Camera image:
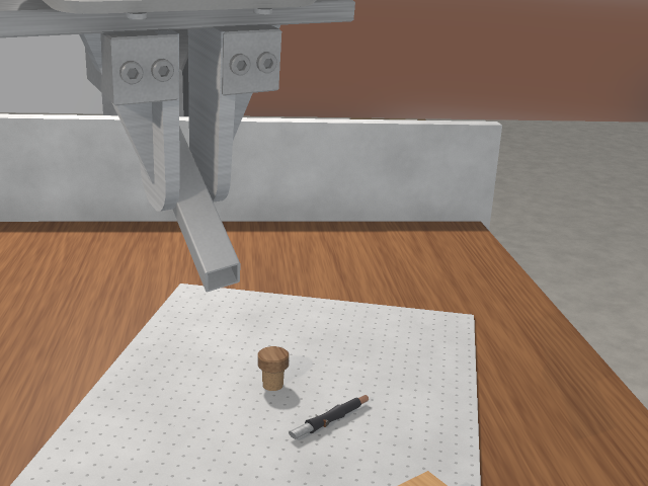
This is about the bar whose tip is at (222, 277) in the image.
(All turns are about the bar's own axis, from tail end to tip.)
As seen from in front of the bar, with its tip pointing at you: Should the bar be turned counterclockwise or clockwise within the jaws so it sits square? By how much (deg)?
Clockwise, 11.9 degrees
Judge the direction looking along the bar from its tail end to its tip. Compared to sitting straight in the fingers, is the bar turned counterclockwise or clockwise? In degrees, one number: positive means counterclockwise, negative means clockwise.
-11.9
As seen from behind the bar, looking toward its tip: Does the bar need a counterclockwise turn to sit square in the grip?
Yes
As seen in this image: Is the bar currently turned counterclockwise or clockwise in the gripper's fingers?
Counterclockwise
